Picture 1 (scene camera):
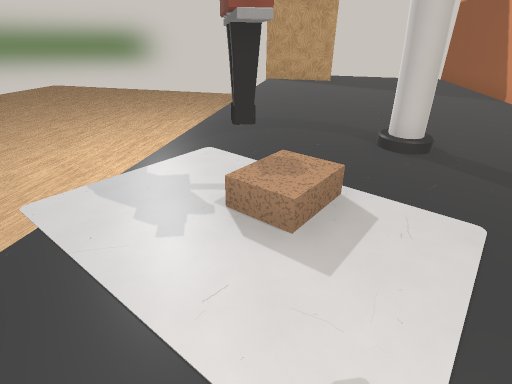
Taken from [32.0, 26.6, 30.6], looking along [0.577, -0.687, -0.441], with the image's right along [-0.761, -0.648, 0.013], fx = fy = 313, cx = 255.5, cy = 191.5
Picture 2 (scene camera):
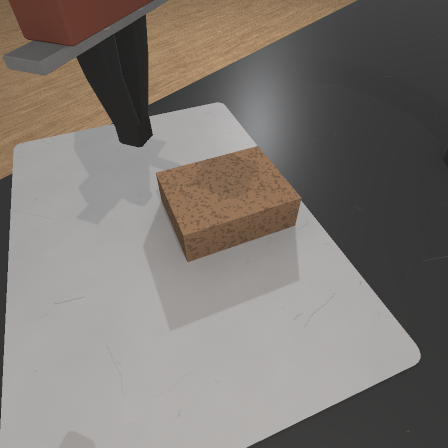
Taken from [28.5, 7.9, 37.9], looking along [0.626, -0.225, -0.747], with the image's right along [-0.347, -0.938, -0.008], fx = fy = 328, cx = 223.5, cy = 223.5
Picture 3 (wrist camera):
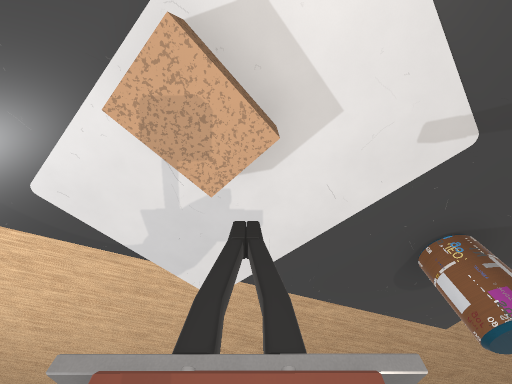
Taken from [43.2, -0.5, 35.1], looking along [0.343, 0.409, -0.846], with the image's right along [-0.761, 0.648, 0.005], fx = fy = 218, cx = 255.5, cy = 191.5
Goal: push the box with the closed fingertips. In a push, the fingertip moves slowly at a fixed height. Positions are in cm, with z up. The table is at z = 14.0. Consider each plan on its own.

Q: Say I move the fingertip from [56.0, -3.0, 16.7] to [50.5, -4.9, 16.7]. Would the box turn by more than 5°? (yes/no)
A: yes

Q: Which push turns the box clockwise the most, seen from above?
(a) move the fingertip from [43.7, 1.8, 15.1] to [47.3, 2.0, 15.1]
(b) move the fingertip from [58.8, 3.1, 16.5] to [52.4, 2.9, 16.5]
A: (a)

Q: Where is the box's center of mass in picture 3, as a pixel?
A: [199, 118]

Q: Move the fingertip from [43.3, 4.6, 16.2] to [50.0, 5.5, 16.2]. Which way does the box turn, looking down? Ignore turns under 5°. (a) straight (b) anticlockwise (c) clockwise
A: c

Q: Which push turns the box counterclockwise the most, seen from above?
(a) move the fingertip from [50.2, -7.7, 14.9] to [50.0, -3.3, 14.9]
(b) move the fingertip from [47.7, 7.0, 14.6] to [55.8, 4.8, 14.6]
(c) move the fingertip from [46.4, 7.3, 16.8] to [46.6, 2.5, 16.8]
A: (c)

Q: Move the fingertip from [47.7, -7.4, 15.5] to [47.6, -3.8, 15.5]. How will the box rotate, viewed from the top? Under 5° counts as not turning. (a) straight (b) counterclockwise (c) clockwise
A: c
